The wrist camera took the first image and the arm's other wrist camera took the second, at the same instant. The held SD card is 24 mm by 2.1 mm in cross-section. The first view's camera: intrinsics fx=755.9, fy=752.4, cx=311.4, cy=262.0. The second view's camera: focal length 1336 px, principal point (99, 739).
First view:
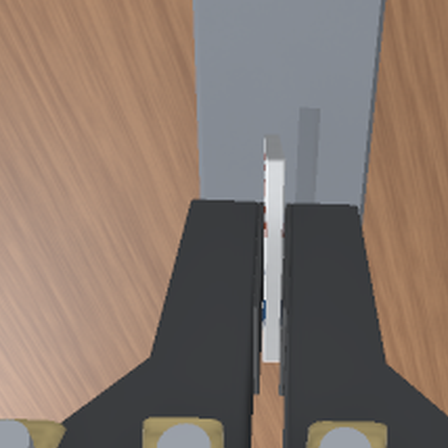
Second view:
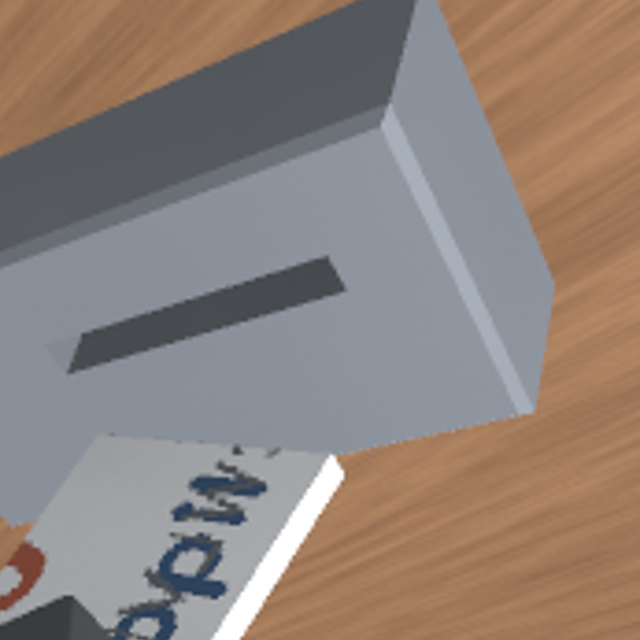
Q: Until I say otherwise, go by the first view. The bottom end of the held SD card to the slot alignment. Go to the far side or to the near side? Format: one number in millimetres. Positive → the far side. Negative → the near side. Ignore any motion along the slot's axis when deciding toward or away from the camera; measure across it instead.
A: -1
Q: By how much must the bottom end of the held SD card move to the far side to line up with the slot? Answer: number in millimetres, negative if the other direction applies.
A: -1
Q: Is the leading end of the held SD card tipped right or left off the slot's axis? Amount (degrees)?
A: Left, 2 degrees
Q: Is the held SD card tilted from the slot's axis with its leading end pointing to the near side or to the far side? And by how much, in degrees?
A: Far side, 20 degrees
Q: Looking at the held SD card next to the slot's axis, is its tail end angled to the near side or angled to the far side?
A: Near side
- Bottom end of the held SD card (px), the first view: (270, 212)
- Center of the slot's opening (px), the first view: (306, 179)
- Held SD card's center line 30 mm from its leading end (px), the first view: (273, 260)
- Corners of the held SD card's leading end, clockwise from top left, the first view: (265, 134), (279, 134), (275, 286), (262, 286)
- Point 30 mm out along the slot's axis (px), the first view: (312, 287)
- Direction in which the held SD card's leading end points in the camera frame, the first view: [-0.06, -0.25, 0.97]
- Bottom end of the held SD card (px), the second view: (212, 451)
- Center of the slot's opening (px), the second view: (185, 320)
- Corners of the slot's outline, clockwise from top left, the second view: (43, 345), (327, 255), (347, 291), (66, 374)
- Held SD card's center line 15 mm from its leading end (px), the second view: (105, 609)
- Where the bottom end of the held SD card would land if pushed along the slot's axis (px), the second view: (237, 369)
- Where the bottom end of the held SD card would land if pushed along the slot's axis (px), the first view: (271, 186)
